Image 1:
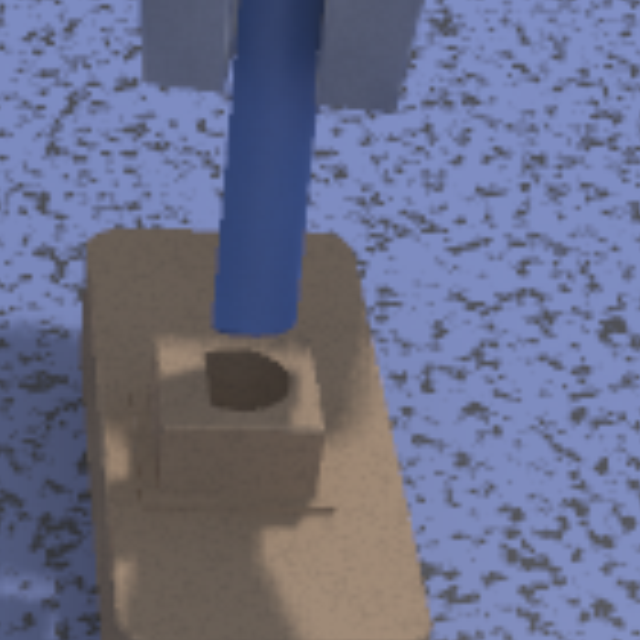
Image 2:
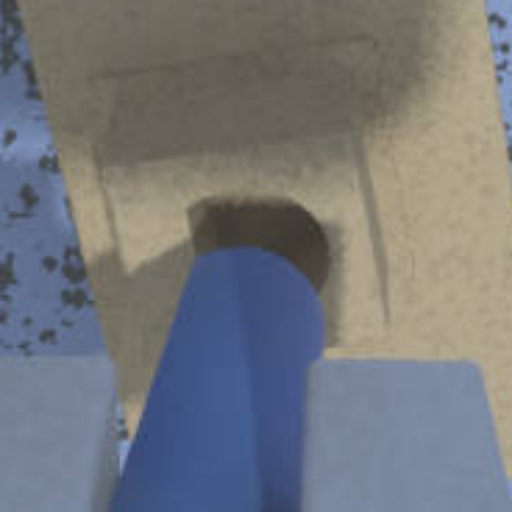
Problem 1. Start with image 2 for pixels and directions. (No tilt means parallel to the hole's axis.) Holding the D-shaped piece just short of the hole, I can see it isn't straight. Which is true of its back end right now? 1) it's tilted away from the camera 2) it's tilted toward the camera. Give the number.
2
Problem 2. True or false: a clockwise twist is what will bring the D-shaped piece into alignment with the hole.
False
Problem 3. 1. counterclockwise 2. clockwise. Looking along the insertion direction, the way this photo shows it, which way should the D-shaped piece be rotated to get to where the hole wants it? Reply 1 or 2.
1
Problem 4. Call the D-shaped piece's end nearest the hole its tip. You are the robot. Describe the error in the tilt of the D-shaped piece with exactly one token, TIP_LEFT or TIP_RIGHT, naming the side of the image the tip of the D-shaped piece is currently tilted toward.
TIP_RIGHT
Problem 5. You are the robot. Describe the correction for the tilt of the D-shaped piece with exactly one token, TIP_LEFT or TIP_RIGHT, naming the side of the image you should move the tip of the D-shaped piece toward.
TIP_LEFT
